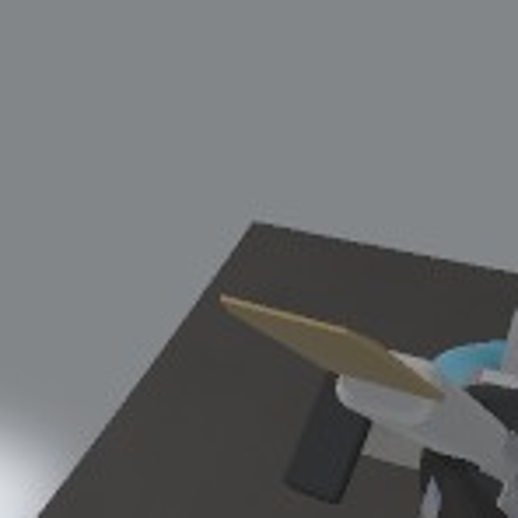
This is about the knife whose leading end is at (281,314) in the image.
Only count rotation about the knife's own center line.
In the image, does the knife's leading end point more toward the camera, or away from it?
toward
